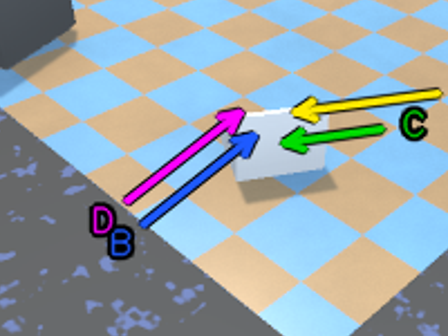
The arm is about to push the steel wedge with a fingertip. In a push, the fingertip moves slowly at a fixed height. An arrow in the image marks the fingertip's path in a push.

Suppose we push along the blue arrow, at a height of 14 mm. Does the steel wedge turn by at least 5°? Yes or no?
No
